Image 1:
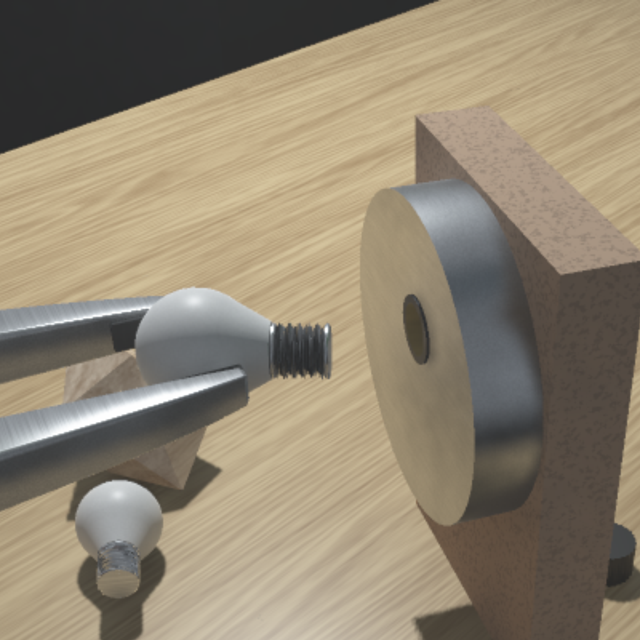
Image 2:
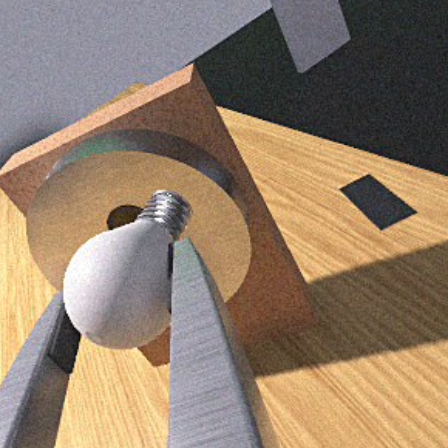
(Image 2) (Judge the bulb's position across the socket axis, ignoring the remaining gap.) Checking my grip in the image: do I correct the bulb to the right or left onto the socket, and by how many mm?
Left, 15 mm
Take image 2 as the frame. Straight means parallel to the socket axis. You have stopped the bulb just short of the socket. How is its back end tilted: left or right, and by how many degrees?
Left, 15°
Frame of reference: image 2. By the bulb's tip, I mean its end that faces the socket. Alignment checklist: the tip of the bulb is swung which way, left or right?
right
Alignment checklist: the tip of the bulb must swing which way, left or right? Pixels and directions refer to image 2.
left
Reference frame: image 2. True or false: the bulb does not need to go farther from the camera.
False
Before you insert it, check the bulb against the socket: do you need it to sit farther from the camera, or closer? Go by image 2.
Farther
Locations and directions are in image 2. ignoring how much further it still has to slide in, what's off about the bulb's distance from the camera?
it's too close
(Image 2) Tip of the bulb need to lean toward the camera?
No
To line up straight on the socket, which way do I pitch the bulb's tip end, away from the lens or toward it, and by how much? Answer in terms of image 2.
Away from the lens, 13°
